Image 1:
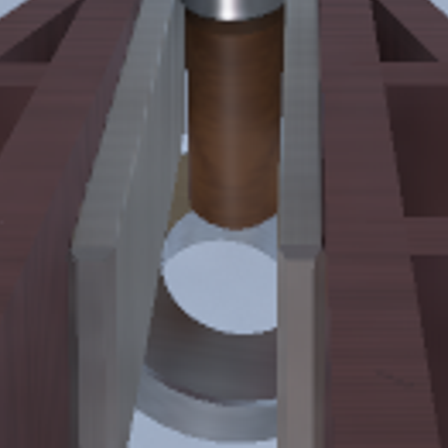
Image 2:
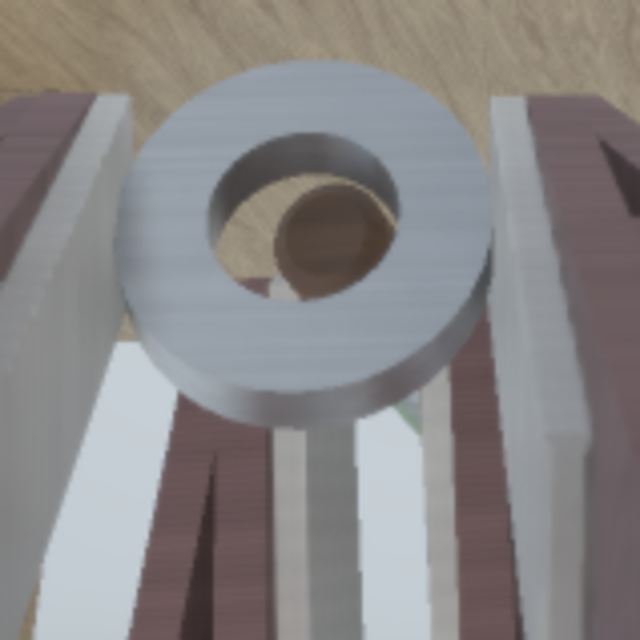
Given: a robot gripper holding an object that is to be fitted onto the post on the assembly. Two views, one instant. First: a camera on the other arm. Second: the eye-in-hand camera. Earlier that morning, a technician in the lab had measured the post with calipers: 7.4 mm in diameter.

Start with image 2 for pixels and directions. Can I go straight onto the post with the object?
Not yet. Tilt the object's tail end 11° left and 13° down in the image, pivoting on its leading end. Move the object 0.0025 m up in the image. Then slide it straight on.
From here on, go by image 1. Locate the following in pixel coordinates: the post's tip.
(237, 207)
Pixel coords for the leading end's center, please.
(236, 265)
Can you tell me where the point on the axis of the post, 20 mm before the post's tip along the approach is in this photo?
(240, 418)
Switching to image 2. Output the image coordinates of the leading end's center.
(309, 255)
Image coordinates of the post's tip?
(325, 233)
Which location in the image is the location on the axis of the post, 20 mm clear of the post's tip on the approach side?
(223, 109)
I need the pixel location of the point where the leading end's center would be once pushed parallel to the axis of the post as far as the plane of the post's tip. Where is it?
(324, 273)
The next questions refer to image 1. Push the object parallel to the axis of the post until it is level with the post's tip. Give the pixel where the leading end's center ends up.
(236, 229)
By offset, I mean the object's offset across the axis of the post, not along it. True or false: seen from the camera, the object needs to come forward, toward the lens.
False
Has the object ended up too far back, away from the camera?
No
